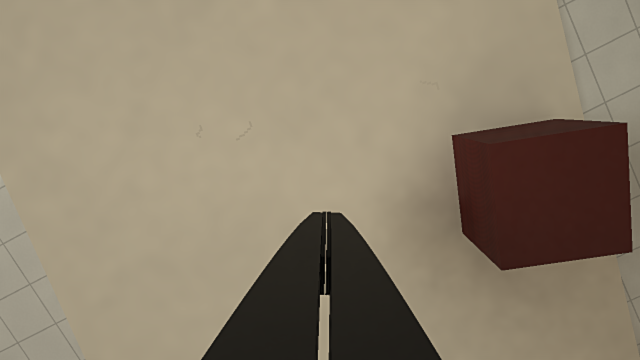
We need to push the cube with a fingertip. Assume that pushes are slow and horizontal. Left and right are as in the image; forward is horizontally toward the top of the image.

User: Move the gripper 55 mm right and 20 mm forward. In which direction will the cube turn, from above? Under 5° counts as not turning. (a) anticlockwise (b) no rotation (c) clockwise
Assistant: c

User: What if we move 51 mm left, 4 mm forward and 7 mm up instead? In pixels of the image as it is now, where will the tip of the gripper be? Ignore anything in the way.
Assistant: (154, 222)

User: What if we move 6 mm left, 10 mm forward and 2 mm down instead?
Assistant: (307, 195)

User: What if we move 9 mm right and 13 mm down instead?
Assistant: (354, 218)
